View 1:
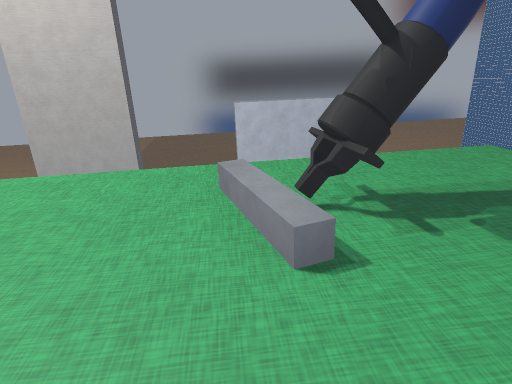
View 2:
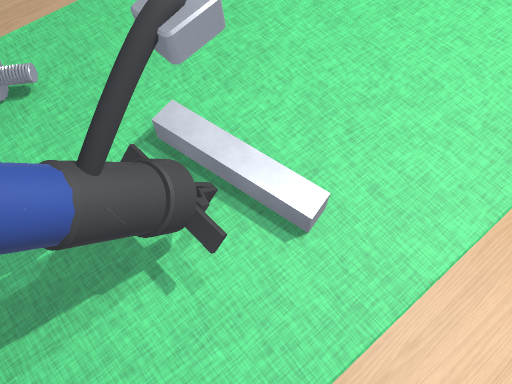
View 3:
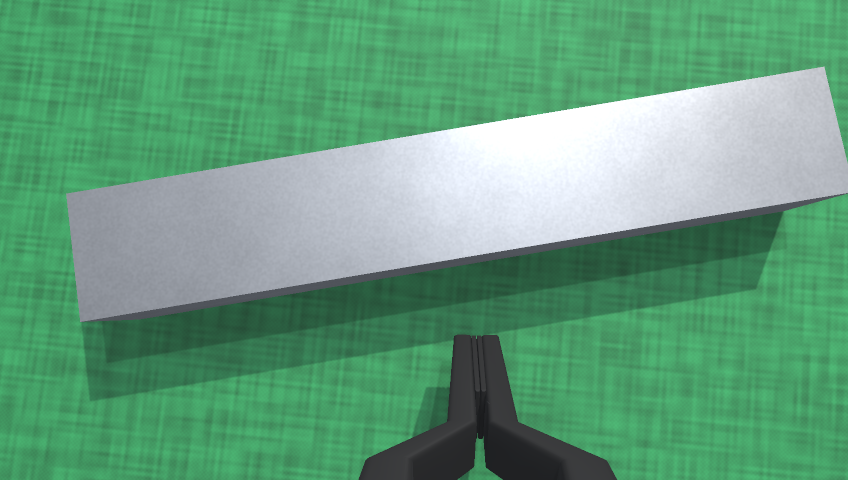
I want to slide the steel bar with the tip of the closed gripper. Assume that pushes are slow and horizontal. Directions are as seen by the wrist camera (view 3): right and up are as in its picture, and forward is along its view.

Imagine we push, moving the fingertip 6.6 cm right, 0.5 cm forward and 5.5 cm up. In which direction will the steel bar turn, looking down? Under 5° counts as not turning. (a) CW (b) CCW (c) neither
b

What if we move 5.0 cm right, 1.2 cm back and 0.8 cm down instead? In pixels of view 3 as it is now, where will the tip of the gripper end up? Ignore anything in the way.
[706, 405]

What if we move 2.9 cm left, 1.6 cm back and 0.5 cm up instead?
[346, 349]
